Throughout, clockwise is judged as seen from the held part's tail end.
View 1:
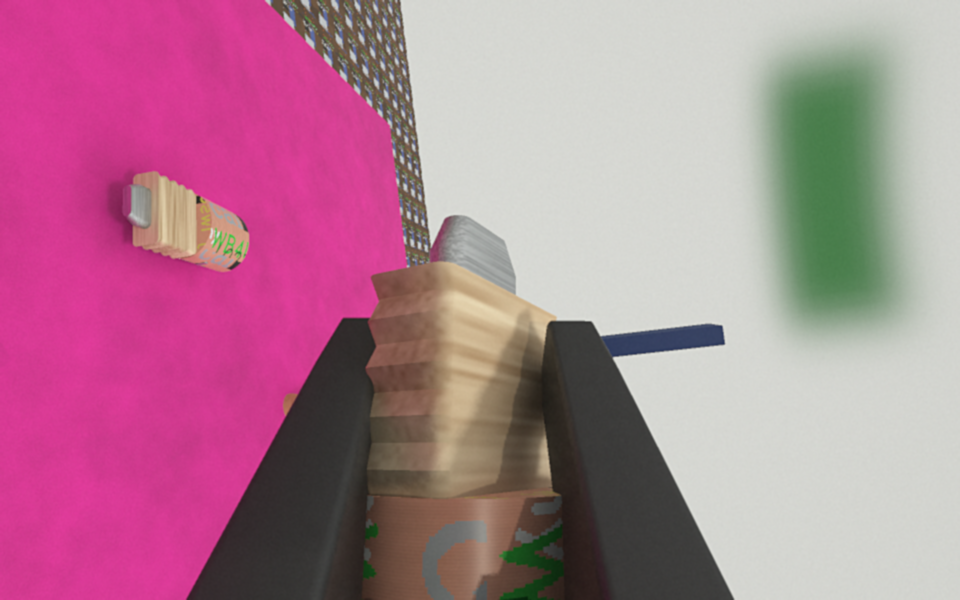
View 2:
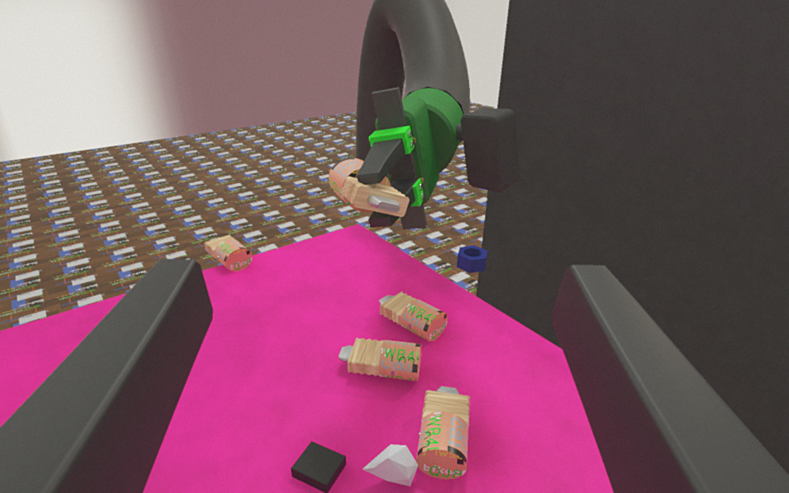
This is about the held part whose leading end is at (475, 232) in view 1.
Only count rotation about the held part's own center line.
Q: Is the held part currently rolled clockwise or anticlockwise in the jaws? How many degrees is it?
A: 32 degrees anticlockwise
